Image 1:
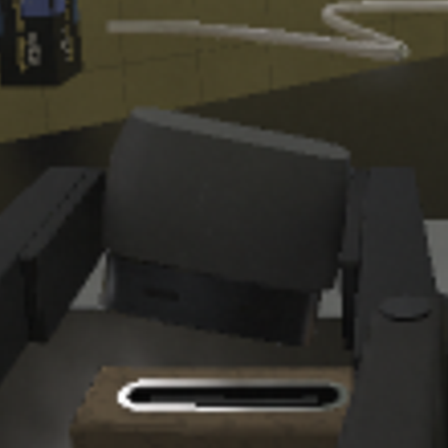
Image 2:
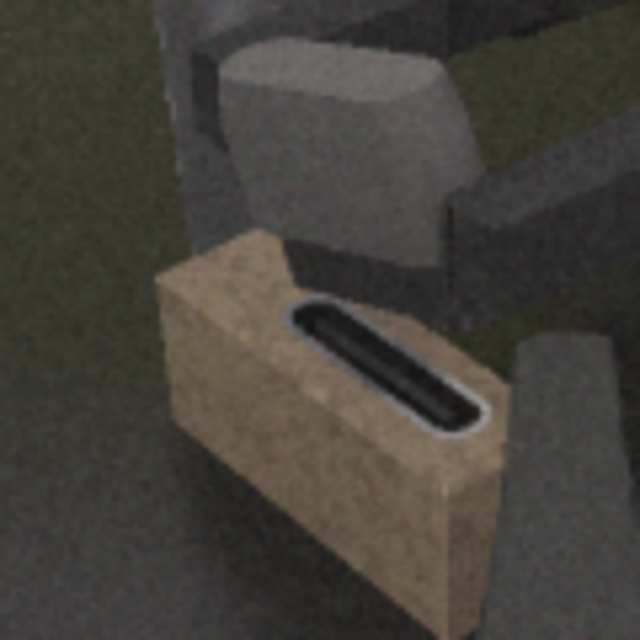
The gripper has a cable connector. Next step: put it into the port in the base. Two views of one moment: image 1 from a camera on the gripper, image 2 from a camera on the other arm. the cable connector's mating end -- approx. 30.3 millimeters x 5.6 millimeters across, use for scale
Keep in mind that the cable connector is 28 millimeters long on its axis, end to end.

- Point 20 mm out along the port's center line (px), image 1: [219, 268]
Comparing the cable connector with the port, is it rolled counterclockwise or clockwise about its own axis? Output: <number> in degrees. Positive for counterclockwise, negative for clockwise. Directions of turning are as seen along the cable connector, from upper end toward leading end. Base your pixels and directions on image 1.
+7.0
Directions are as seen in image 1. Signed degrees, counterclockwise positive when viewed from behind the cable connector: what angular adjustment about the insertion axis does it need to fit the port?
-7.0
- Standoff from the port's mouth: 11 mm
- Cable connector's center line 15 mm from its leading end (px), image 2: [358, 179]
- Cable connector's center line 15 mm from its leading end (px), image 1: [223, 224]
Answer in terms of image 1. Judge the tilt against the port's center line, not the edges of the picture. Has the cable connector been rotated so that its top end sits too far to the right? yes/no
yes
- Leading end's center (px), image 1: [205, 323]
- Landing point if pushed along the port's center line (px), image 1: [213, 394]
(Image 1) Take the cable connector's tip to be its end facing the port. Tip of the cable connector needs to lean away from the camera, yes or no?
Yes
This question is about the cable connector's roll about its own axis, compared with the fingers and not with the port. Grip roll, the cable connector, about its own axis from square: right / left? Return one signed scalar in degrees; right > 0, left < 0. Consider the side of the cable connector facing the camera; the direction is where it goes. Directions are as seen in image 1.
+7.5
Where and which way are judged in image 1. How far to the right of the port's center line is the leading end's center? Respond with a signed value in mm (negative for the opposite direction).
-3
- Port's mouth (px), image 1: [232, 396]
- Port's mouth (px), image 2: [383, 363]
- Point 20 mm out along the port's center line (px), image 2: [377, 221]
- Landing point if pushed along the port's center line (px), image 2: [394, 376]
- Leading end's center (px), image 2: [392, 297]
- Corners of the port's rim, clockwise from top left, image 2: [281, 315], [322, 295], [491, 414], [449, 438]
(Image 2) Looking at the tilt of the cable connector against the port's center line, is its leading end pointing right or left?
Right
